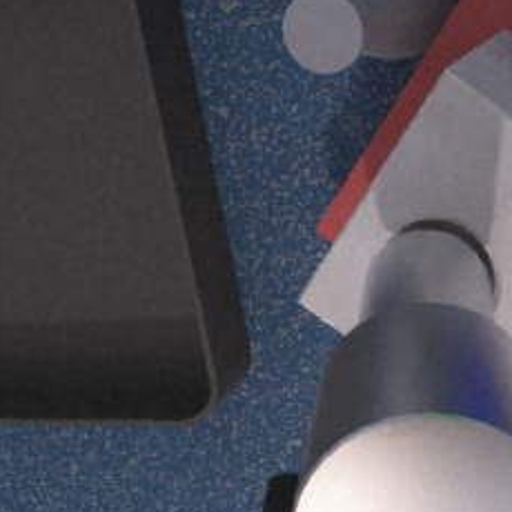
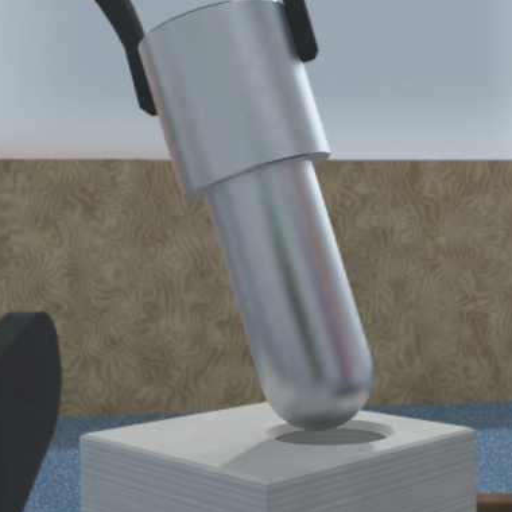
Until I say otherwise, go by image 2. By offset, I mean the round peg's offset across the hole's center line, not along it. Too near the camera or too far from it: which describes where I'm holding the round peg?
Too near the camera.
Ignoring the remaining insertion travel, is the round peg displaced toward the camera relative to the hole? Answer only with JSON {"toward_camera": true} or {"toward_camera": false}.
{"toward_camera": true}
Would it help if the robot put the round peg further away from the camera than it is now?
Yes
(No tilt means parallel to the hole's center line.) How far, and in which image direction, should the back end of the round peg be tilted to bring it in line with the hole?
16° to the right
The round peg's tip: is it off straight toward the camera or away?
Toward, by 3°.
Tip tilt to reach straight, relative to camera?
3° away from the camera.
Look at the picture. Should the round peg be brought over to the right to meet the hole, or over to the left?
left
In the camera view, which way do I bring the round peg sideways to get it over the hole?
To the left
